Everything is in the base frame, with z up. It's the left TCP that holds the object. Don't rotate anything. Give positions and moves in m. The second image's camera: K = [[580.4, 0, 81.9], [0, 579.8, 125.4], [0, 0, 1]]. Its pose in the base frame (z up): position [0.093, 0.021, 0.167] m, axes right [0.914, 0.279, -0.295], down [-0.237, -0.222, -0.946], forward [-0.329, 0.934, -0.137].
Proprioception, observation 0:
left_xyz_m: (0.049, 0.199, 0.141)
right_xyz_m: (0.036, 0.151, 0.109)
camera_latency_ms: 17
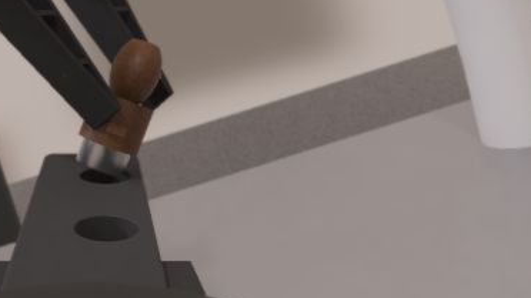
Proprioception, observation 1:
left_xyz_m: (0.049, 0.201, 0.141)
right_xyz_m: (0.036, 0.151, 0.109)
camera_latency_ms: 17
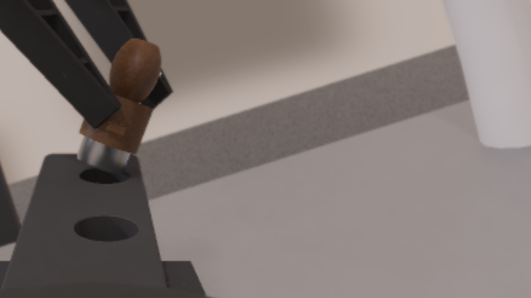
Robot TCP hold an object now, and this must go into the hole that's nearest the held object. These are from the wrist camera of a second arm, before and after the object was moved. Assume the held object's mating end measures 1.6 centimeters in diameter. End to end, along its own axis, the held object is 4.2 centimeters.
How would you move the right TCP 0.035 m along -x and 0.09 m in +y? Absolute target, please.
(0.001, 0.241, 0.109)
